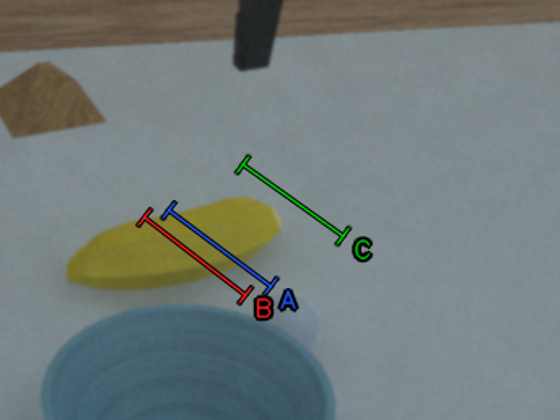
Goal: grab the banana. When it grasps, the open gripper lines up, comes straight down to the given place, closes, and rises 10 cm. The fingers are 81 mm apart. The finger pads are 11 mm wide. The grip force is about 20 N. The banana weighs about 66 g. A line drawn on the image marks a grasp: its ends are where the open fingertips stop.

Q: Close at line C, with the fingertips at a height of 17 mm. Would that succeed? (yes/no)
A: no
